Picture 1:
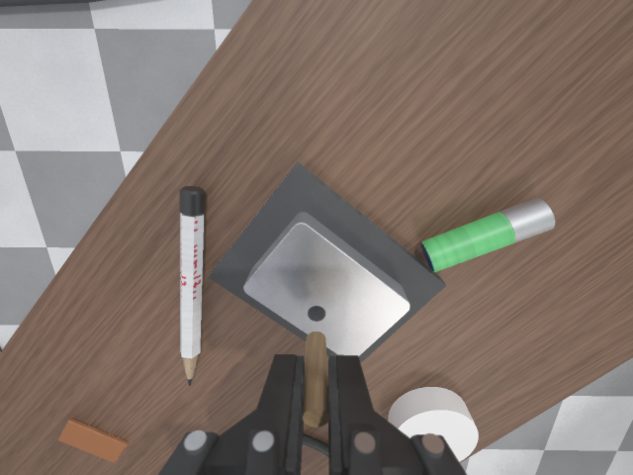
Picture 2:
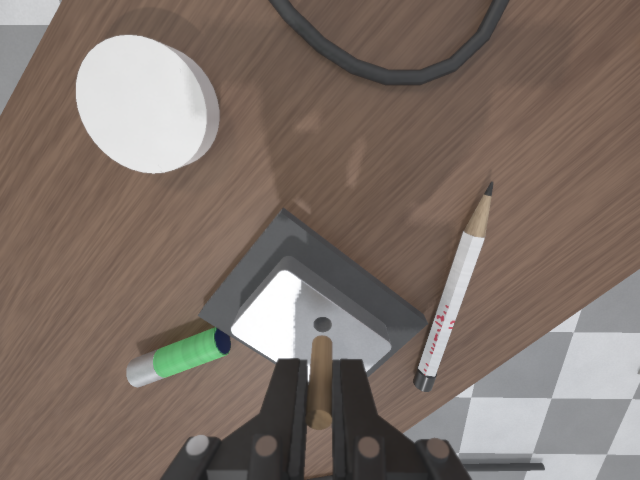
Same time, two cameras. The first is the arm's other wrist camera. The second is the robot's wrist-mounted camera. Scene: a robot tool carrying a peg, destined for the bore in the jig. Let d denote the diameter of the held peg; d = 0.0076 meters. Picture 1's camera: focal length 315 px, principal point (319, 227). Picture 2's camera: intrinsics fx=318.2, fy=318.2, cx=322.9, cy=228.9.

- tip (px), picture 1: (315, 339)
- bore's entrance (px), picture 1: (316, 313)
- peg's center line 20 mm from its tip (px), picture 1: (316, 382)
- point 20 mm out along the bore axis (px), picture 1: (315, 347)
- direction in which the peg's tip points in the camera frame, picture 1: [-0.01, -0.37, 0.93]
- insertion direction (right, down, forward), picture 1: [0.01, -0.35, 0.94]
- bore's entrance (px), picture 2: (322, 324)
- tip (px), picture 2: (322, 343)
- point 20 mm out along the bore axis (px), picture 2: (322, 359)
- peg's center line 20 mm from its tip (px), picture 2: (320, 385)
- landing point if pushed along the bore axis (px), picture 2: (322, 321)
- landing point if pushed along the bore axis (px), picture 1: (316, 317)

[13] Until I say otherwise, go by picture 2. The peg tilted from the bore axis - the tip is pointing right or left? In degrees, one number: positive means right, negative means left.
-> 1

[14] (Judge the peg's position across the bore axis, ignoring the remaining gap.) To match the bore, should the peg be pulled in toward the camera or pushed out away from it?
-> Pushed out

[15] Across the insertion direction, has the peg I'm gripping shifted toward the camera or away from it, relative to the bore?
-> It has shifted toward the camera.

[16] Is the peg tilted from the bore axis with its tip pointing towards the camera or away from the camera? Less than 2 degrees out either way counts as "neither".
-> neither

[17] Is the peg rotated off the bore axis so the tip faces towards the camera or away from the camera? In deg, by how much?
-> 1 degree away
